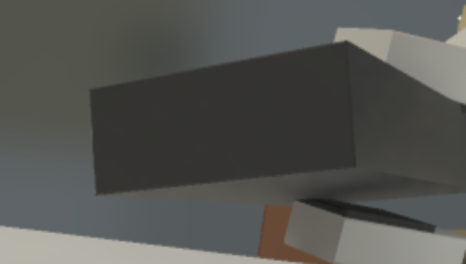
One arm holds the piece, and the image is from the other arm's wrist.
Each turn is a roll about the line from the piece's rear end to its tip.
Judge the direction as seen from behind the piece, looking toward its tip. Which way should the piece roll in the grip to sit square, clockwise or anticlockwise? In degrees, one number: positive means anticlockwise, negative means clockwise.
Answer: 19
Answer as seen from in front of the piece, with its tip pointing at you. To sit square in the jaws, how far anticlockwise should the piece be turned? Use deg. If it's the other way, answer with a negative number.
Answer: -19
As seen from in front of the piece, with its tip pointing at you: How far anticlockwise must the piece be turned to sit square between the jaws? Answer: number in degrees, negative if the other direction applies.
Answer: -19
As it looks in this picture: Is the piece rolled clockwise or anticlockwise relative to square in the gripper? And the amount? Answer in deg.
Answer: 19 deg anticlockwise
